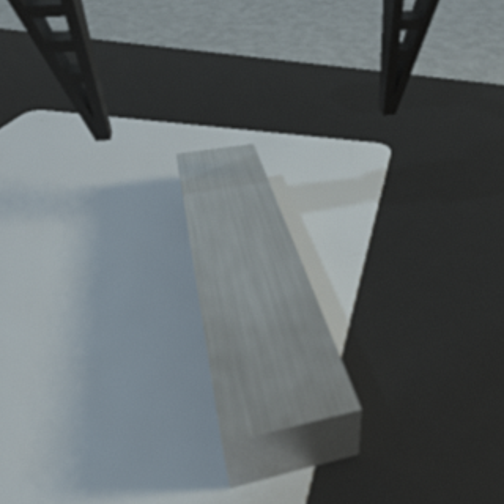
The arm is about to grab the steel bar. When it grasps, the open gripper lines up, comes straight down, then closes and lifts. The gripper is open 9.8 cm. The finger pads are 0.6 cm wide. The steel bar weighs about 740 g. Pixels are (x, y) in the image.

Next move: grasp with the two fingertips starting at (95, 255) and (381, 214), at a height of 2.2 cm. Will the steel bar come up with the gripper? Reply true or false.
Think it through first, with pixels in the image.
Way in: clear.
Between the pads: nothing. They close 0.2 cm short of it.
Answer: false
